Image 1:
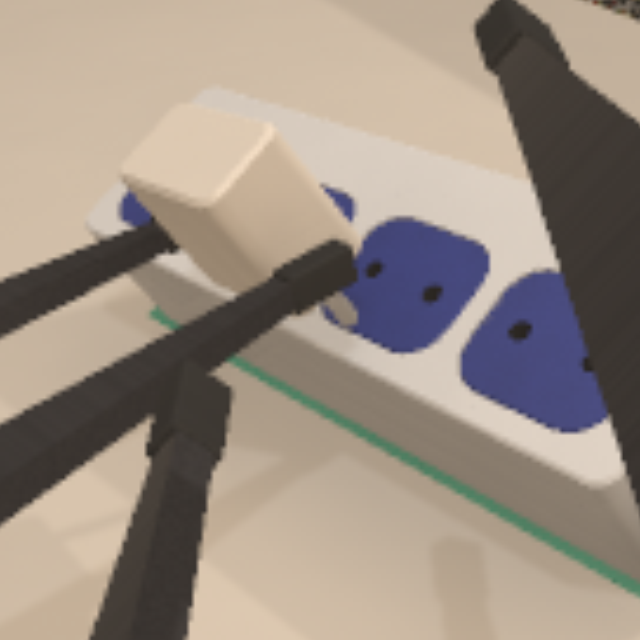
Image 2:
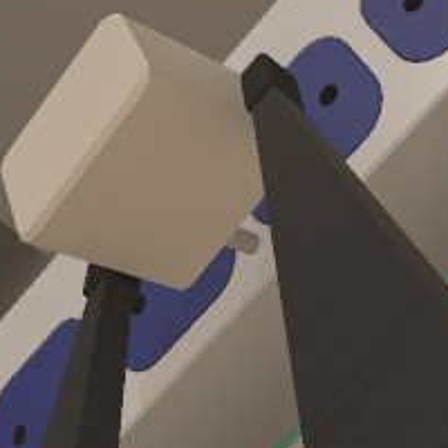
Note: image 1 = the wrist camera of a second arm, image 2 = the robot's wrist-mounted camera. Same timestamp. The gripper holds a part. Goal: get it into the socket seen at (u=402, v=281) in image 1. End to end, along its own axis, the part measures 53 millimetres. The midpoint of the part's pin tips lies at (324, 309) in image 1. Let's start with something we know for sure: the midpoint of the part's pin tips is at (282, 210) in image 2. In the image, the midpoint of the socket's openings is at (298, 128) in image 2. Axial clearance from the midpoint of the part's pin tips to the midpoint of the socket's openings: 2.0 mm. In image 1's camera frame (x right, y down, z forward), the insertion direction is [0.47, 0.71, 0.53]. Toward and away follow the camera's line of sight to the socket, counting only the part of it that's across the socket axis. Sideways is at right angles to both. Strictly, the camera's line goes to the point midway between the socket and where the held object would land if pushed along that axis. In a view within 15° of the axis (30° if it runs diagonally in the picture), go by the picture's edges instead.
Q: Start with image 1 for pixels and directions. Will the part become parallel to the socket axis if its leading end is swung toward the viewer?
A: No
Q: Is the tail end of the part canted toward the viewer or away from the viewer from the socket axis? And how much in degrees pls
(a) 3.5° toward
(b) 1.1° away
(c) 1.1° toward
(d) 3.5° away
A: d
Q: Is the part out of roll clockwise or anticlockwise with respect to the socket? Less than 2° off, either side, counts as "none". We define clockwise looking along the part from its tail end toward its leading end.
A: none
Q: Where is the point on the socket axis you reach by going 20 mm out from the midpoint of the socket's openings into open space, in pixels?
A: (360, 224)
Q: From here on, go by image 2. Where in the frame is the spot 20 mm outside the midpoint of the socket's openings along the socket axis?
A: (233, 90)
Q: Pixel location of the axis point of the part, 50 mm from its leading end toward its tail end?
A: (80, 129)
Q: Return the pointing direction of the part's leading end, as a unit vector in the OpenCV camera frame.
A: [0.74, 0.37, 0.56]
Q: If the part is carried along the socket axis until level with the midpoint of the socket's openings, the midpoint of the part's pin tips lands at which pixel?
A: (288, 213)
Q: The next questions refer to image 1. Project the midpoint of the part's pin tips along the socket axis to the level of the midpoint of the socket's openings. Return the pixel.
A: (329, 314)
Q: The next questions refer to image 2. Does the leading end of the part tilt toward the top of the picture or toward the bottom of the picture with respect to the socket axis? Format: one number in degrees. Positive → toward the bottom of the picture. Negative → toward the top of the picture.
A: -3.4
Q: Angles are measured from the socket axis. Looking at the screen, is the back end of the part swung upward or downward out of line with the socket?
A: downward
